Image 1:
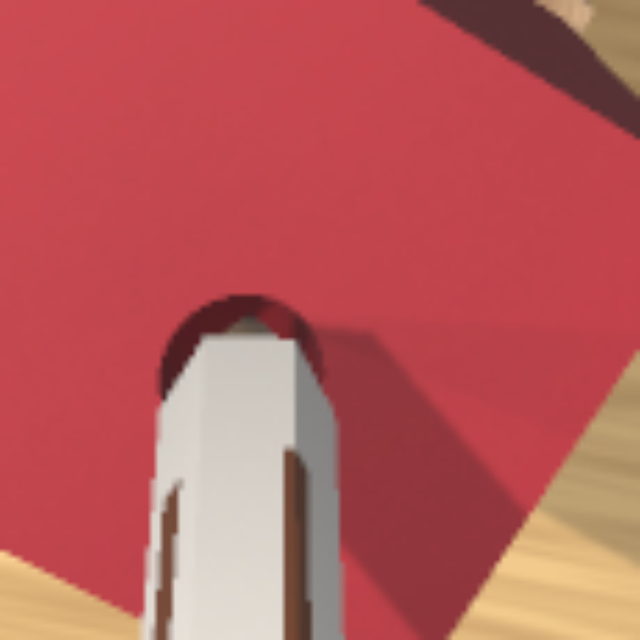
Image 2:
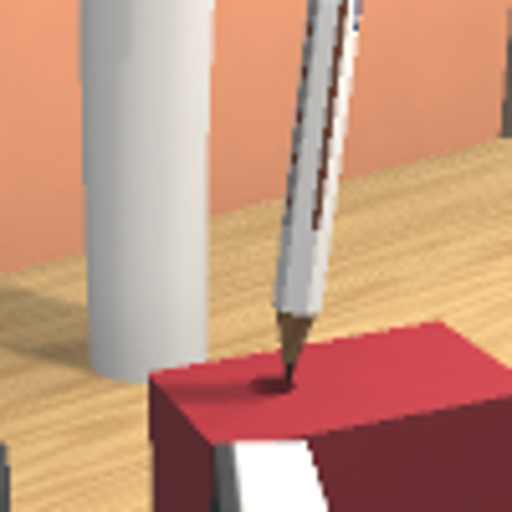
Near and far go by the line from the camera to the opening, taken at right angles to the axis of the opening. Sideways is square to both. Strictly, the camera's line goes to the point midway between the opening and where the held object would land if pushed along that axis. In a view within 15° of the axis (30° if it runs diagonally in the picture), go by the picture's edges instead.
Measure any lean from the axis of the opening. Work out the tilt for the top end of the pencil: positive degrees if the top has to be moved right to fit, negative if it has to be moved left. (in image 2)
-6°
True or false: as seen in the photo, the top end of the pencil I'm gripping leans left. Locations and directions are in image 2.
False
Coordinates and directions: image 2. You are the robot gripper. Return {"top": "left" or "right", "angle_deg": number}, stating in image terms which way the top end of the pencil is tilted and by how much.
{"top": "right", "angle_deg": 6}
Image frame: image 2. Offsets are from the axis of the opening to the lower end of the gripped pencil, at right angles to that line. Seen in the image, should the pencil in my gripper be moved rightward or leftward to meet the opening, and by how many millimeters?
Leftward, 4 mm
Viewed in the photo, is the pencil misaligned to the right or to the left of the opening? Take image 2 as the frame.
Right
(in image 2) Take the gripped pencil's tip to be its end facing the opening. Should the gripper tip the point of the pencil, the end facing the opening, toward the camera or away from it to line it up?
Away from it
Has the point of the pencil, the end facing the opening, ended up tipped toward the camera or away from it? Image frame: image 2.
Toward the camera
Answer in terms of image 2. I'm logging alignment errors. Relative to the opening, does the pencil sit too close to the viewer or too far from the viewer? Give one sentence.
It sits too close to the viewer.
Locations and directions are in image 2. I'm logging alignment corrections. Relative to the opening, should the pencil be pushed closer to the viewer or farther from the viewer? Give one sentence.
It should be pushed farther from the viewer.
